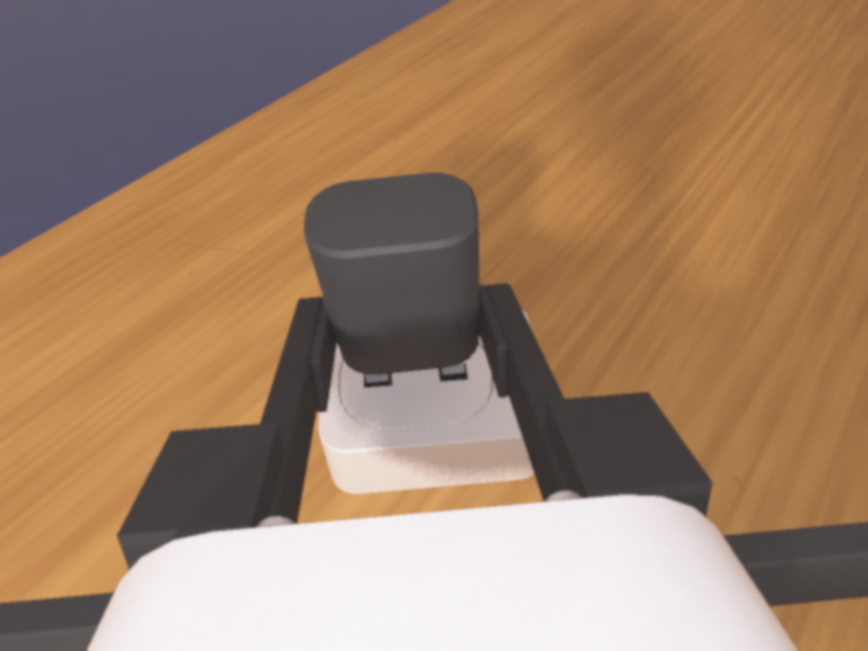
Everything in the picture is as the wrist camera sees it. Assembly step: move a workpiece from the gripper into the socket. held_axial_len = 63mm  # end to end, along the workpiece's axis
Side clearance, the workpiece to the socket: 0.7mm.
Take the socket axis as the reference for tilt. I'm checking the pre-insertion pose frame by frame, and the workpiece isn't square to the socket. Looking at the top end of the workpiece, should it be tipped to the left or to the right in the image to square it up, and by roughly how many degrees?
To the right, about 3°
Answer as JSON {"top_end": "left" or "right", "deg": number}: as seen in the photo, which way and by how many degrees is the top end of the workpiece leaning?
{"top_end": "left", "deg": 3}
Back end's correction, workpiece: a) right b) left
a
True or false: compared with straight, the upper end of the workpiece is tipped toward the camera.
True
